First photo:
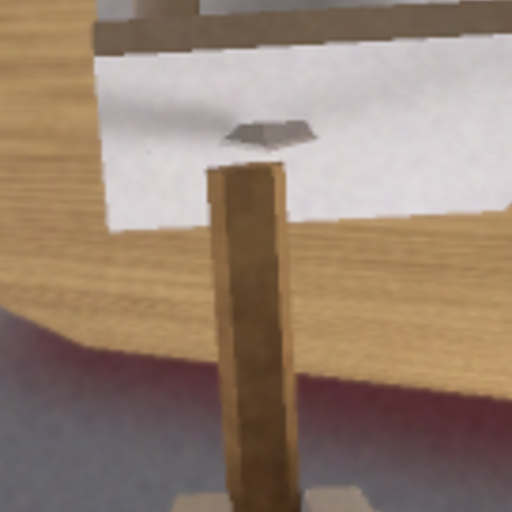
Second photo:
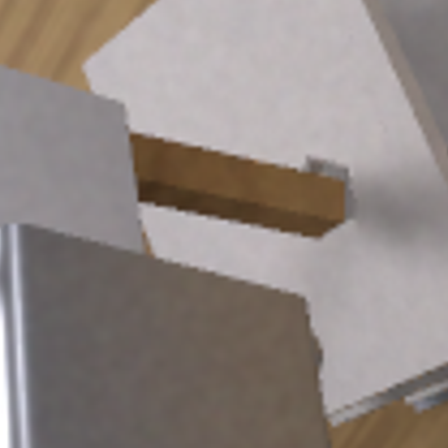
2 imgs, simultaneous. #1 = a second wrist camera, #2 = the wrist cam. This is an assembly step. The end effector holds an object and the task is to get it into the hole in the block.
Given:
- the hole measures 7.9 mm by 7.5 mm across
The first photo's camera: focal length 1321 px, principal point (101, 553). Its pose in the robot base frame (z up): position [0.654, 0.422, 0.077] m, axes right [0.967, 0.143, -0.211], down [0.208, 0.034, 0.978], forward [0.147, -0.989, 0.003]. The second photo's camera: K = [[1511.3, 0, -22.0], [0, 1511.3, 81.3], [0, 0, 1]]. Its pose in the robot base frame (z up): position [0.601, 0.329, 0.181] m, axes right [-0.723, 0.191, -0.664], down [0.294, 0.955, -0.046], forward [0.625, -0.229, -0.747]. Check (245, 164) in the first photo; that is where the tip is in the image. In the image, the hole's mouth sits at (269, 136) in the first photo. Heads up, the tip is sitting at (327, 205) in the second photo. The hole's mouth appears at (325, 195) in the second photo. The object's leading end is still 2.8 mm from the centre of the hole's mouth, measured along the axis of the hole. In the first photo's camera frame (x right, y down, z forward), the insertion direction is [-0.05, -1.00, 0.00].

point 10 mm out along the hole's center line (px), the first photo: (275, 252)
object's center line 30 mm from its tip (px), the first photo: (264, 503)
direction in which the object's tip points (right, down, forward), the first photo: [-0.09, -0.94, -0.32]
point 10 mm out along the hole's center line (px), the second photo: (256, 207)
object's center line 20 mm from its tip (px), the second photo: (160, 169)
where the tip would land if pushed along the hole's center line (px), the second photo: (346, 202)
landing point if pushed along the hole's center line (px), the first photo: (244, 131)
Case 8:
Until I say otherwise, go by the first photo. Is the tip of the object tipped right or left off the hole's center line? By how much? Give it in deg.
0°
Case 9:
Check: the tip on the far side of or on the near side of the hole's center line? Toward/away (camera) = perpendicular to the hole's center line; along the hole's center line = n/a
near side
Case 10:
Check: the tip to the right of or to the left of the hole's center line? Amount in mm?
left, 2 mm
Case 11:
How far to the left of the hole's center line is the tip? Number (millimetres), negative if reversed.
+2
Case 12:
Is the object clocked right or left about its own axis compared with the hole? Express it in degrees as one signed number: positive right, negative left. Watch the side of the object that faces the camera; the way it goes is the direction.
-2
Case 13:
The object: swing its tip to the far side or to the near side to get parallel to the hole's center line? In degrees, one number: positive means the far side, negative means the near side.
+19
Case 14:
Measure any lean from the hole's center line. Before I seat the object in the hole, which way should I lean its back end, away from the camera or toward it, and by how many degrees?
Toward the camera, by 19 degrees.
